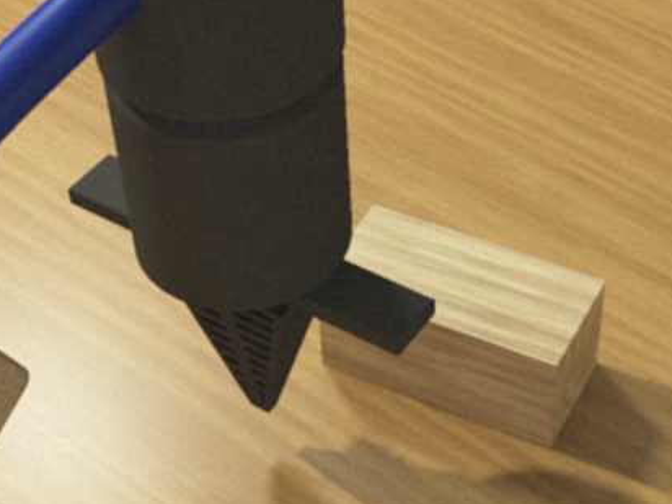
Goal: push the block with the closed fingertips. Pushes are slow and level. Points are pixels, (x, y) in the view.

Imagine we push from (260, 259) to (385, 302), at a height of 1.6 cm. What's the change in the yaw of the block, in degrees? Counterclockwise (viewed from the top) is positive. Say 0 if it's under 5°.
0
